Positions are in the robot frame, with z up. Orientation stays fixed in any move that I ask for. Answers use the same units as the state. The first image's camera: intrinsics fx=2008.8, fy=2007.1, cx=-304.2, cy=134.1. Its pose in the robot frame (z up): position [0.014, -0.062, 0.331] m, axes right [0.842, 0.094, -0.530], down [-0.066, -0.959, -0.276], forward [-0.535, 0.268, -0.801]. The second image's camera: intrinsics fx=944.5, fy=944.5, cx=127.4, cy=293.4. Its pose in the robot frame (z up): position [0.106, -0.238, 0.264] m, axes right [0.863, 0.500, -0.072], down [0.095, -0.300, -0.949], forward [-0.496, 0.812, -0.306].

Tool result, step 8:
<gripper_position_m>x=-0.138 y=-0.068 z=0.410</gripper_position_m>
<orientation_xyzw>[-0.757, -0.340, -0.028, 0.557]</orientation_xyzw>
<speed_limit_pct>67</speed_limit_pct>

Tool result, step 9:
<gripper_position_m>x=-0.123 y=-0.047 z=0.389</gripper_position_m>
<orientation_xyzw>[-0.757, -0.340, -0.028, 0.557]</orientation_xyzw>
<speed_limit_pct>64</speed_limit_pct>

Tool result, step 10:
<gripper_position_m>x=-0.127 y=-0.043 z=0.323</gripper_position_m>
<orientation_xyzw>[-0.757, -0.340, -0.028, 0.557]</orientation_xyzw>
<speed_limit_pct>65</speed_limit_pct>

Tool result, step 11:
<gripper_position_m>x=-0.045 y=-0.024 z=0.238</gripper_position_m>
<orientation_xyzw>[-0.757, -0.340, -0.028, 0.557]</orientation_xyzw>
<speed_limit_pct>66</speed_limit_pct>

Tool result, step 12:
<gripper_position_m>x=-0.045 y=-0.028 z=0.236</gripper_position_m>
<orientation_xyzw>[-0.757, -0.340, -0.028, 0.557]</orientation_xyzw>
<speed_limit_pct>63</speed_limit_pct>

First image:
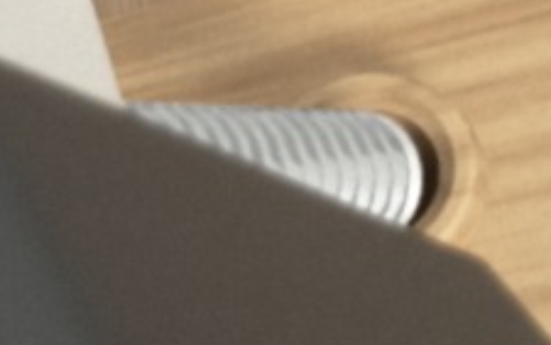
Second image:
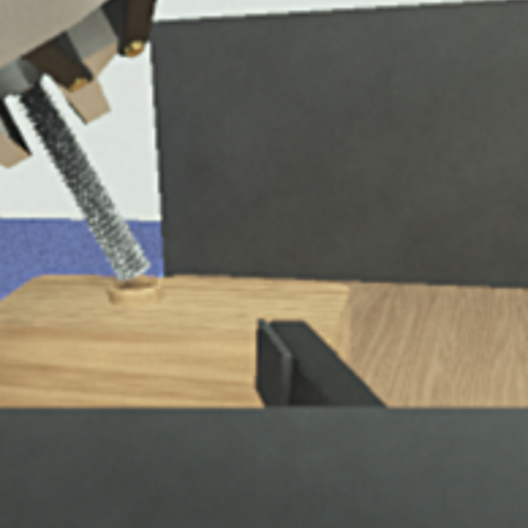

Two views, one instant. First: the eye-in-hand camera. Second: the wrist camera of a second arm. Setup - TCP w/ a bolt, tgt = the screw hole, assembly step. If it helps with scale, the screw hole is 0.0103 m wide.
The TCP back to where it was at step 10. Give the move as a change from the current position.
x=-0.082 y=-0.015 z=0.087
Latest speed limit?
63%
